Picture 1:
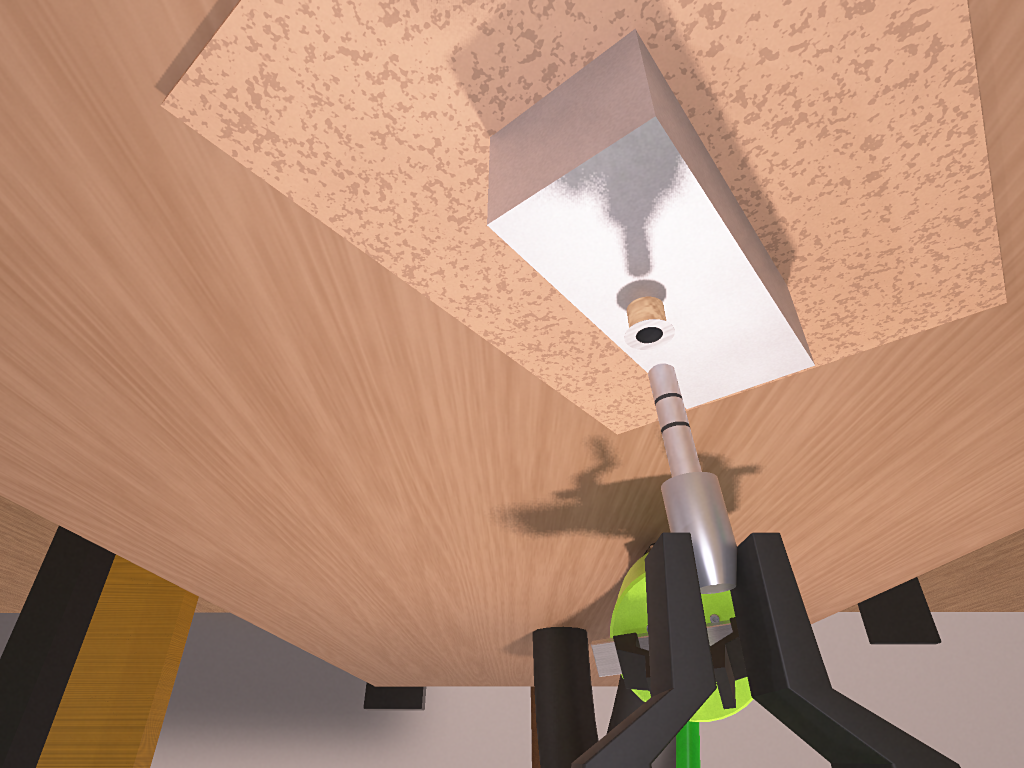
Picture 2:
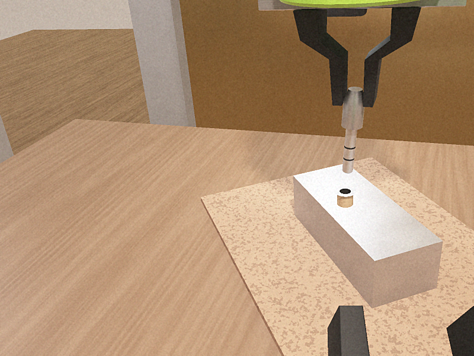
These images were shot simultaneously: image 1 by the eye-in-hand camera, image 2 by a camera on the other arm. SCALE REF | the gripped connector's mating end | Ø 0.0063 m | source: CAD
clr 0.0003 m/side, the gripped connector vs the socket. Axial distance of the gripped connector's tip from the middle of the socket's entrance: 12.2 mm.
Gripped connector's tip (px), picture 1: (660, 368)
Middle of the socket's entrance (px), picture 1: (649, 335)
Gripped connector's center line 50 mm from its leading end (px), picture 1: (712, 579)
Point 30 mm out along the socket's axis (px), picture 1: (666, 438)
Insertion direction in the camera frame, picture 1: [0.00, -0.84, 0.54]
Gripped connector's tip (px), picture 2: (347, 171)
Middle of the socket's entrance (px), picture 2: (345, 191)
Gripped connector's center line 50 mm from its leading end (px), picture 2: (355, 92)
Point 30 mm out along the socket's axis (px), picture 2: (346, 146)
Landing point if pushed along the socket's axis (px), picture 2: (346, 189)
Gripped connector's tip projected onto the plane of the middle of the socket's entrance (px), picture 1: (653, 329)
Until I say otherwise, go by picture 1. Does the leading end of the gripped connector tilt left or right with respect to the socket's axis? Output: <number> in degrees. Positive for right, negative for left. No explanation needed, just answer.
-4
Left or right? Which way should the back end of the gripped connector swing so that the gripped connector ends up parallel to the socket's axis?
Left
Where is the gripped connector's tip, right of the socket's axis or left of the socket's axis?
Right
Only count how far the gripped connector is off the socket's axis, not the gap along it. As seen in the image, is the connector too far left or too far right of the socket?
Too far right
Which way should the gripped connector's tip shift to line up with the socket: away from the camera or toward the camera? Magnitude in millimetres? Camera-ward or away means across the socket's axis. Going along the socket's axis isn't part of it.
Away, 2.2 mm
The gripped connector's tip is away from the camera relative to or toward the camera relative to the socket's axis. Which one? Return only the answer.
Toward
